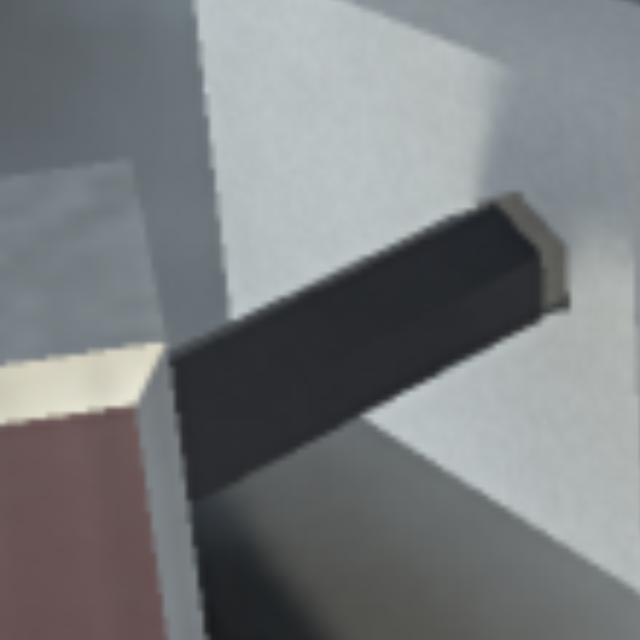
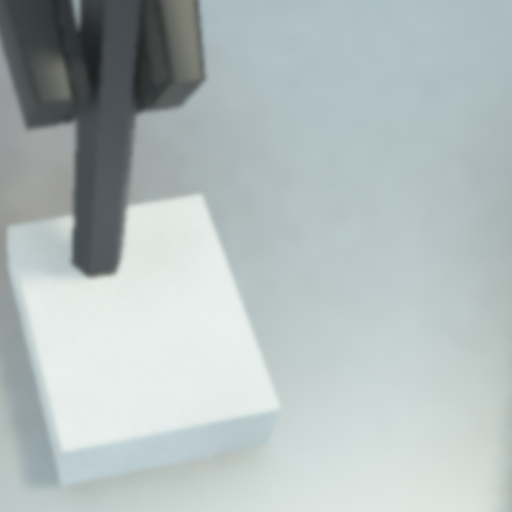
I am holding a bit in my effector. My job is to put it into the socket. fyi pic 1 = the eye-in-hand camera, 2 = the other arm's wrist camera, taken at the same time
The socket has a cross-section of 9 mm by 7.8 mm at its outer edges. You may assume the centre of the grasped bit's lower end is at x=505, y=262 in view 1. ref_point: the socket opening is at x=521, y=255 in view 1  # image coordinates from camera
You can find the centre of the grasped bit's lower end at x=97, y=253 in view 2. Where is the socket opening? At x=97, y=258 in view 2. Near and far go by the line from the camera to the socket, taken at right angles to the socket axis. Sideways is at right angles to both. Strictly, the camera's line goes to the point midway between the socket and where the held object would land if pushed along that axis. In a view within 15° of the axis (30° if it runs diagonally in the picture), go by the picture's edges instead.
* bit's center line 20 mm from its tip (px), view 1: x=252, y=390
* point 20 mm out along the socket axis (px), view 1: x=271, y=382
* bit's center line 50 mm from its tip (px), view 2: x=112, y=16
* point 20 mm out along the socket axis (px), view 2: x=102, y=178
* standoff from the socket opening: 1 mm
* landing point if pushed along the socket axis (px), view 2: x=97, y=258
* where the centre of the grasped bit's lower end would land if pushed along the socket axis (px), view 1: x=520, y=254
